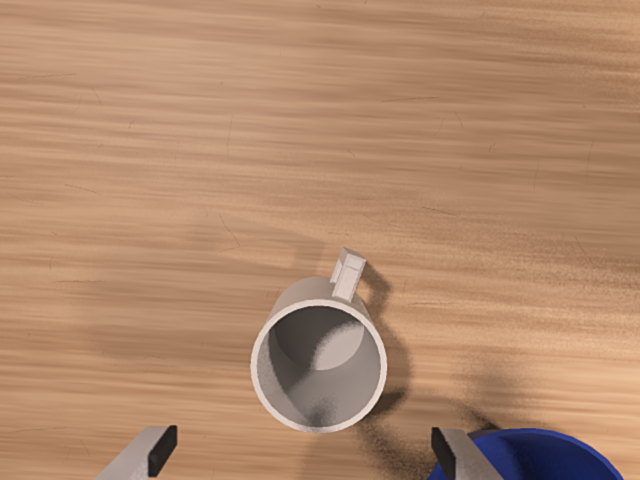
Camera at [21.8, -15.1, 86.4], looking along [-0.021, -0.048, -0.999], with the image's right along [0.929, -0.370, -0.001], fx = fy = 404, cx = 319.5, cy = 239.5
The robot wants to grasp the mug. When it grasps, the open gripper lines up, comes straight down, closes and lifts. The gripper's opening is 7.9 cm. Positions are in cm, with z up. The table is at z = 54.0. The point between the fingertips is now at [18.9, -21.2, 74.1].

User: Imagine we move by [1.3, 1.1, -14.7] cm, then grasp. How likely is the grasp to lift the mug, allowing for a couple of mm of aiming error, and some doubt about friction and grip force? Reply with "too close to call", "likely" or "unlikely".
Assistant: likely
